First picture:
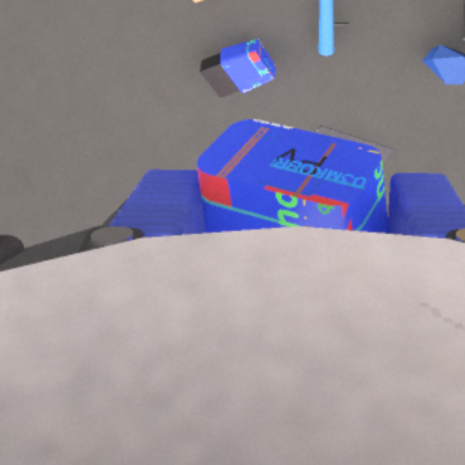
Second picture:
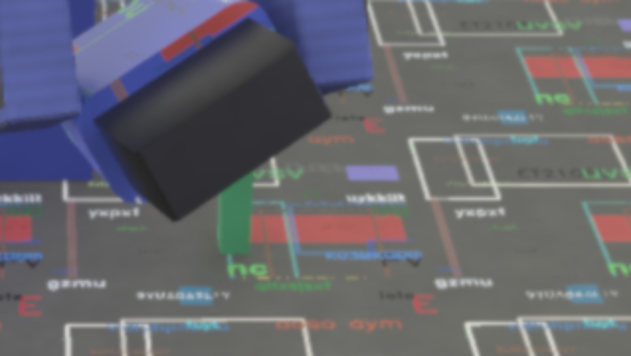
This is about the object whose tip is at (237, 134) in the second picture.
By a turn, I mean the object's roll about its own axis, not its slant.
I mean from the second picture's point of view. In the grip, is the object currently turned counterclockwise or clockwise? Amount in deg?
26° counterclockwise
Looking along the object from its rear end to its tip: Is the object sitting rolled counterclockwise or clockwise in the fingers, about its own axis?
clockwise
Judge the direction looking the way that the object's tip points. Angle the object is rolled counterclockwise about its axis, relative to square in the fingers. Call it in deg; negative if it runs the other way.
-26
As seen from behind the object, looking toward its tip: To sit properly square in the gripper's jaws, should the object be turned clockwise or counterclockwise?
counterclockwise
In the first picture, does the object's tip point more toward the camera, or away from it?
away
